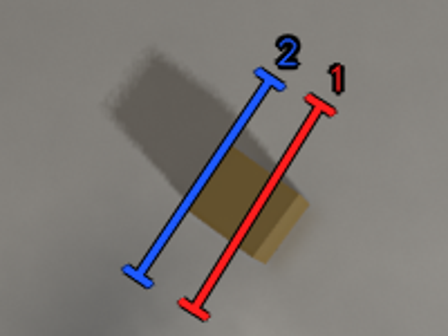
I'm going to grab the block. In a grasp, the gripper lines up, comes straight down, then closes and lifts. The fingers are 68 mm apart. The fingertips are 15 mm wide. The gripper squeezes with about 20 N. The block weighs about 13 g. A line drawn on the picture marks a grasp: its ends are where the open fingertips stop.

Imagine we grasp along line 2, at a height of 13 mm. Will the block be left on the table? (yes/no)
no
